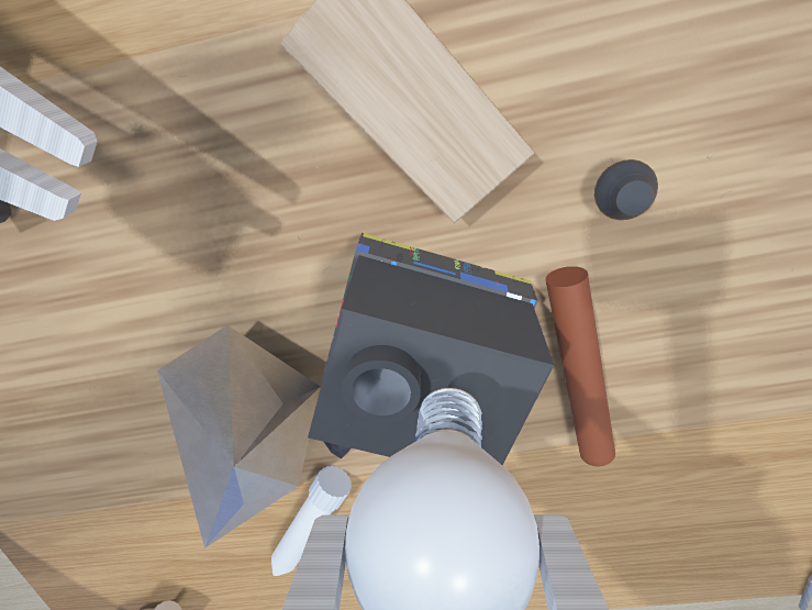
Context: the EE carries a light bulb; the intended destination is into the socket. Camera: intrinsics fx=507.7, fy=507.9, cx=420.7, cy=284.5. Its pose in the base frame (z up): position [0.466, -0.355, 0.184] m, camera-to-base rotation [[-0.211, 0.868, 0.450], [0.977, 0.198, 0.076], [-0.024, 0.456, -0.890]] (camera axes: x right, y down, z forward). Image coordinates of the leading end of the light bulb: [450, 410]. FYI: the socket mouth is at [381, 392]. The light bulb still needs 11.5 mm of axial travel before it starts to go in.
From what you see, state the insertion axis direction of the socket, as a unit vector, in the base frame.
[0.00, 0.00, -1.00]
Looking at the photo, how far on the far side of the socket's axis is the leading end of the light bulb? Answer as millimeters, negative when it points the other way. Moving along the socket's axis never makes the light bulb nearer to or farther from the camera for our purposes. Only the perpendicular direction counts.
-4.4
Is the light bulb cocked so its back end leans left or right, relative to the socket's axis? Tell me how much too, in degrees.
Left, 4 deg
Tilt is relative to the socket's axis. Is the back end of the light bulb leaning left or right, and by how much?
Left, 4°
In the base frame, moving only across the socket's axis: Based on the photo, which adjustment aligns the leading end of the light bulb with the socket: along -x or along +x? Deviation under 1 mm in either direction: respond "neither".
+x
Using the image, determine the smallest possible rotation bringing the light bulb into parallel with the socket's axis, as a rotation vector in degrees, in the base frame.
[-4, -1, 0]
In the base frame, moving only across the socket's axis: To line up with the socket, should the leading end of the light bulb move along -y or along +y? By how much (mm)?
-y, 19.0 mm
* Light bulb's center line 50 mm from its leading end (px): [438, 592]
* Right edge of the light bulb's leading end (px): [478, 413]
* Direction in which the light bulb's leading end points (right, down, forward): [0.10, -0.45, 0.89]
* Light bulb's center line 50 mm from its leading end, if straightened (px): [457, 594]
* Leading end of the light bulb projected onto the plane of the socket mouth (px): [449, 384]
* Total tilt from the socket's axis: 4 deg
